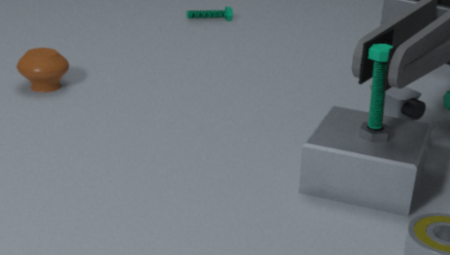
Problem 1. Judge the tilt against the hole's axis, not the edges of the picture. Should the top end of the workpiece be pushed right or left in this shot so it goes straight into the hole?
Right.

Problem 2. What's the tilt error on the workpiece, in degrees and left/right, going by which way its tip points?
2° right
